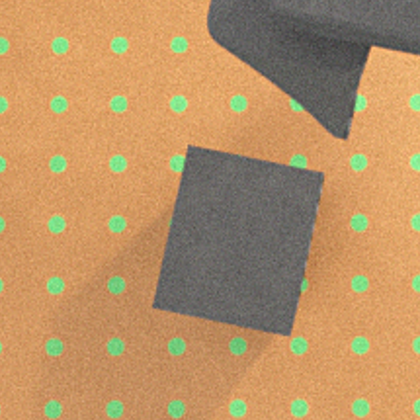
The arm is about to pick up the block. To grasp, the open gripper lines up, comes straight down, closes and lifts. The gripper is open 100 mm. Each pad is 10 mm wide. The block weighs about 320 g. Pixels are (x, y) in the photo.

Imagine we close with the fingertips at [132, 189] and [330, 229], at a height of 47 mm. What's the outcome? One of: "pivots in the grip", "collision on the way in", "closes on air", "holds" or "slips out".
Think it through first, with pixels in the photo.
Way in: clear.
The fingers overlap it by 32 mm from their tips.
Width at the pads: 61 mm
Once gripped, the pads press on it head-on.
Weight: about 320 g
Center of mass: [249, 236], 11 mm horizontally from the middle of where it's gripped
The pads can hold that.
Answer: holds
